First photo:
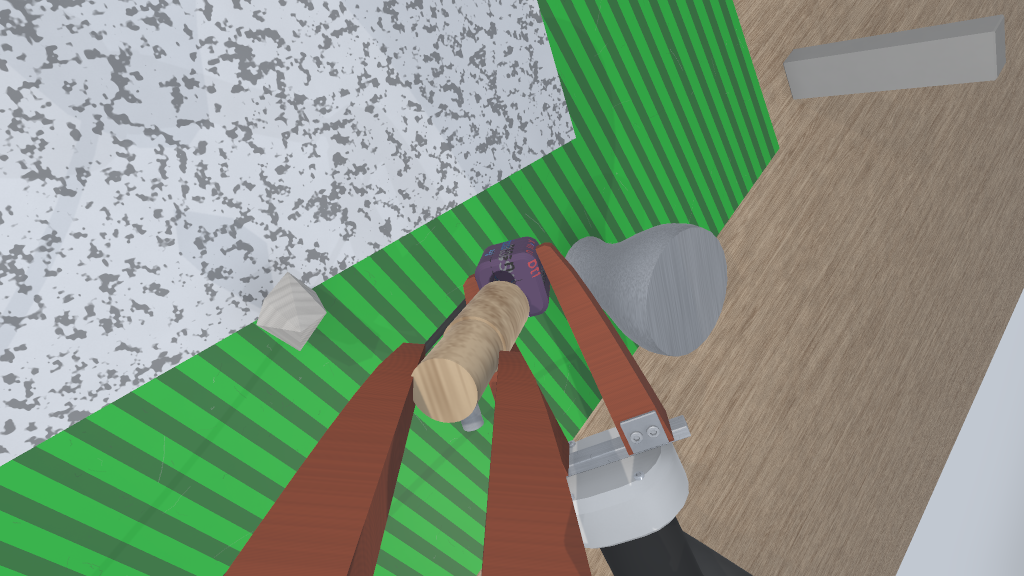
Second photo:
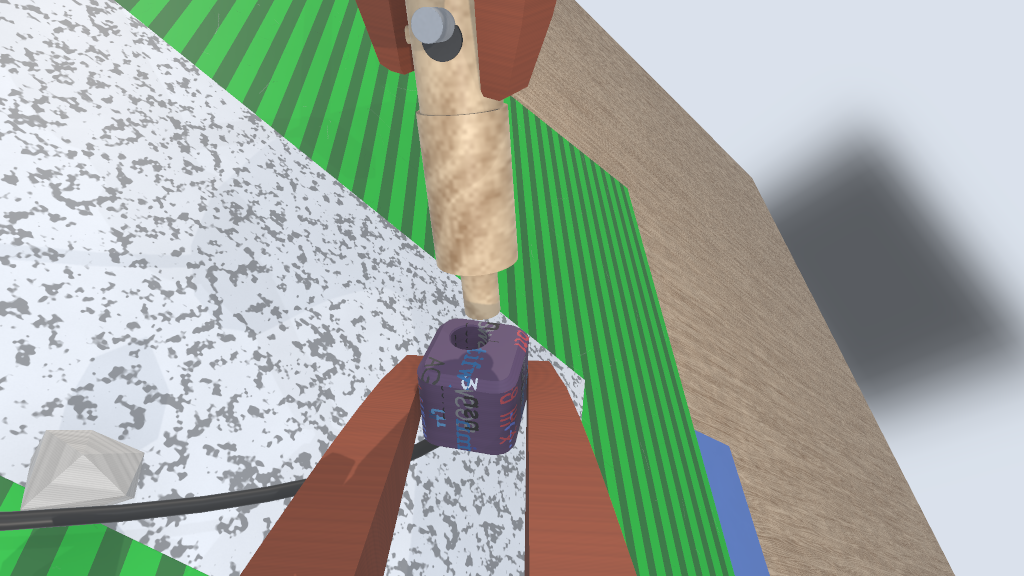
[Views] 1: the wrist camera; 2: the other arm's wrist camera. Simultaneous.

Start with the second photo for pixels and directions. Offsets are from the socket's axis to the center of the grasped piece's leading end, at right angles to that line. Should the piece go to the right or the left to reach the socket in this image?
The left
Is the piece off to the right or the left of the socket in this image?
The right
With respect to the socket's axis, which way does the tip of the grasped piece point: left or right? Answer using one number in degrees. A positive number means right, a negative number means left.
4.3
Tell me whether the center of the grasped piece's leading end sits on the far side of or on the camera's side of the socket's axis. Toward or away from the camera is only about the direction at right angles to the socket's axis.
Camera's side
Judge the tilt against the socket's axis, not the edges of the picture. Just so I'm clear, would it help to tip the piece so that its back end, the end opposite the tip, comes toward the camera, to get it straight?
Yes
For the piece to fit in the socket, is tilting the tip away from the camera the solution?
Yes
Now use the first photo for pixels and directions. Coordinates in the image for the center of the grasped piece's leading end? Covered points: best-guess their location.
(511, 294)
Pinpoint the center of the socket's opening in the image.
(502, 283)
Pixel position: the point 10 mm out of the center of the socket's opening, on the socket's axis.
(499, 292)
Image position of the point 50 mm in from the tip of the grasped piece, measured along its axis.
(477, 342)
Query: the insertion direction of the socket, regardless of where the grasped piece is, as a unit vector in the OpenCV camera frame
[0.09, -0.38, 0.92]
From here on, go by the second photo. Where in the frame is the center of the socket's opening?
(469, 336)
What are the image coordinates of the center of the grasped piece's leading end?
(482, 311)
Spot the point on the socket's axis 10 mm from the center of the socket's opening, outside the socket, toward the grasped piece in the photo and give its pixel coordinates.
(468, 308)
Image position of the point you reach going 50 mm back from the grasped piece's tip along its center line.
(463, 125)
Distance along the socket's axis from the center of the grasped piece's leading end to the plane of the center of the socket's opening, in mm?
10.9 mm
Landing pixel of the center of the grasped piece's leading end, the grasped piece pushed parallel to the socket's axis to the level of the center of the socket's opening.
(483, 342)
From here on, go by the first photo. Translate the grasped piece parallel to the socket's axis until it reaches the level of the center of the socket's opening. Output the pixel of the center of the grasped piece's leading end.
(513, 284)
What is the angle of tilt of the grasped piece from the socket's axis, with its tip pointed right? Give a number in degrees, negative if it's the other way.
8.2
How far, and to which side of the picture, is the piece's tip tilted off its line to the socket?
8.2° to the right
